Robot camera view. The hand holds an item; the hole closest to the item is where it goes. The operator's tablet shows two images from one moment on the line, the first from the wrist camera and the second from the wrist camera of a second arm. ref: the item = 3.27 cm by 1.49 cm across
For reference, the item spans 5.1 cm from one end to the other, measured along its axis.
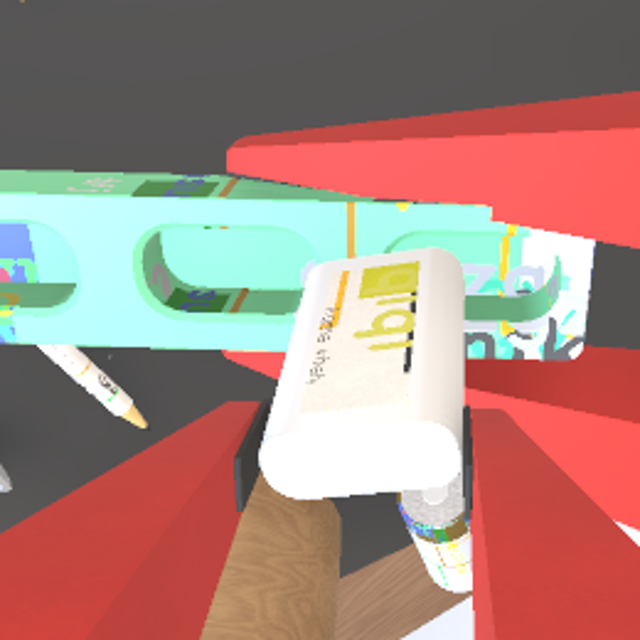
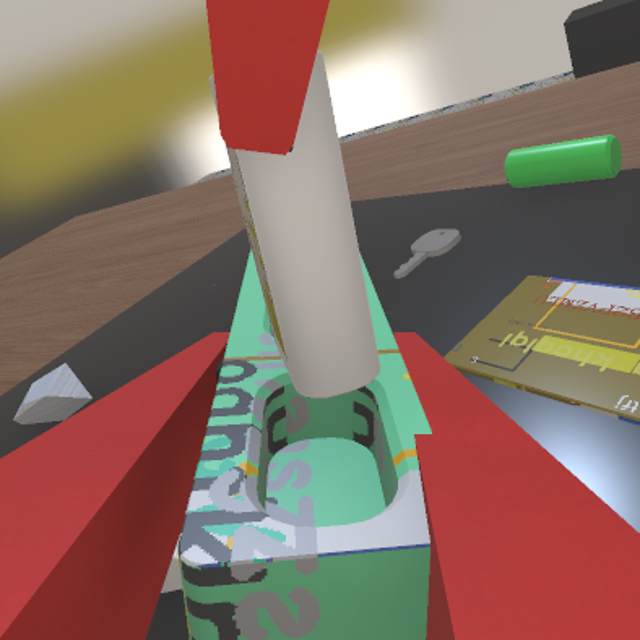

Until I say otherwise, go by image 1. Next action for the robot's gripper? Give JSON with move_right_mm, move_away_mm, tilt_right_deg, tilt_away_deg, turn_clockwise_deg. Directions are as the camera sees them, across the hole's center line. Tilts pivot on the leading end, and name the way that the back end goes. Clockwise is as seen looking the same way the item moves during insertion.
{"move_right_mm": 18.3, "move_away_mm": 0.2, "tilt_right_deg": 0, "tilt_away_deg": -10, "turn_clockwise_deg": 11}

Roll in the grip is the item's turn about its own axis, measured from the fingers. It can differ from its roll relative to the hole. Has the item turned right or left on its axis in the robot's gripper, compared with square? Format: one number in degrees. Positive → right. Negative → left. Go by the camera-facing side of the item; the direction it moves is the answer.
-11
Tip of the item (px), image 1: (385, 283)
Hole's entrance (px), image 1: (473, 282)
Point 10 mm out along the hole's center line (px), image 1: (474, 302)
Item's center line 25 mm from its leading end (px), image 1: (374, 360)
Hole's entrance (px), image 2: (323, 429)
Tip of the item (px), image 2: (323, 353)
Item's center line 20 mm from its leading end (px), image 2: (300, 252)
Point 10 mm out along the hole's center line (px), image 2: (322, 373)
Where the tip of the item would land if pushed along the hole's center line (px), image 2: (323, 372)
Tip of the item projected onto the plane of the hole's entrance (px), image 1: (387, 275)
